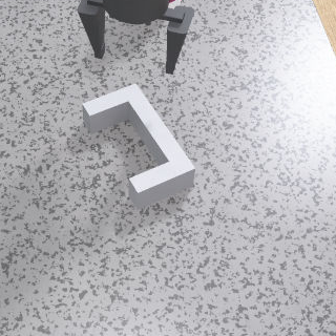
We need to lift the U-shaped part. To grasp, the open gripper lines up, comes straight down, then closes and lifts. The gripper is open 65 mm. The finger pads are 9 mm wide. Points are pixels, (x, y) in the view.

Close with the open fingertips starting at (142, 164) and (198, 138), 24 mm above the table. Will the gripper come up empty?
No.
